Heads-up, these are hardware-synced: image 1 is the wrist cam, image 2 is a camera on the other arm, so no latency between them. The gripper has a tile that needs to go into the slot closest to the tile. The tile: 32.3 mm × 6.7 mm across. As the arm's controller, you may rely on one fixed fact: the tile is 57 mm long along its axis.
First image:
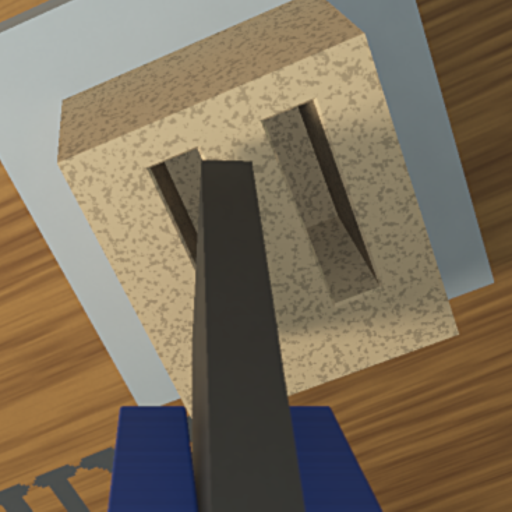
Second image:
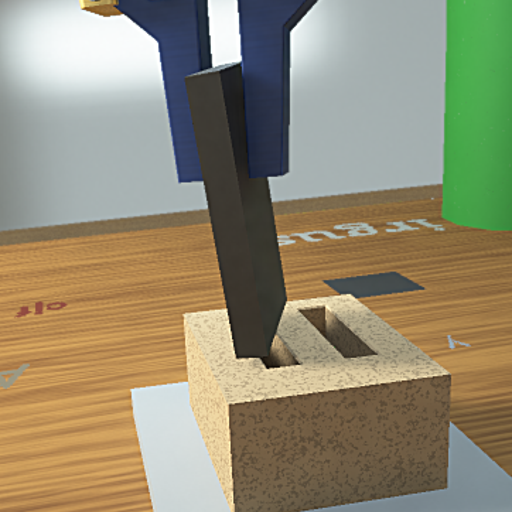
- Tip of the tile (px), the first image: [219, 261]
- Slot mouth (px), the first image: [216, 252]
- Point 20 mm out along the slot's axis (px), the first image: [239, 336]
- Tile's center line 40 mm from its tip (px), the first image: [232, 488]
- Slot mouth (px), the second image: [263, 337]
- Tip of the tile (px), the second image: [263, 327]
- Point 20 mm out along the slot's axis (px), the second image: [260, 252]
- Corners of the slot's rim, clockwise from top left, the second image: [232, 316], [260, 313], [301, 363], [267, 368]
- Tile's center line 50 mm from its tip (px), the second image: [225, 102]
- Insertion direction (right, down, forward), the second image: [0.07, 0.96, 0.28]
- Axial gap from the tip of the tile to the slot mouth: 2.5 mm
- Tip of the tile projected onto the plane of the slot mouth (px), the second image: [264, 337]
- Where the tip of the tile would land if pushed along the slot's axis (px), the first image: [217, 252]
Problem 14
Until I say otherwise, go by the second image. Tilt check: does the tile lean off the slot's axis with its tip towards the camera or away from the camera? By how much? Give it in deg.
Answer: Away, 1°
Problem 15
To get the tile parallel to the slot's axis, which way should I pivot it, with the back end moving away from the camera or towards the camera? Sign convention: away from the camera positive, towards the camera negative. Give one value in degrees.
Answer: 1
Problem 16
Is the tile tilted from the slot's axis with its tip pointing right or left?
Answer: Right
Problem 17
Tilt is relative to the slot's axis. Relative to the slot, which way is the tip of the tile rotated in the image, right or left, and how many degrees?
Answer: Right, 7 degrees
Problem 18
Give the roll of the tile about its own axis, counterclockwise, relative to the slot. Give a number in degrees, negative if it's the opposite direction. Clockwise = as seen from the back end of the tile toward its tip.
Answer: -24
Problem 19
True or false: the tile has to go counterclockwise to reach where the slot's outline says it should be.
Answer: True.
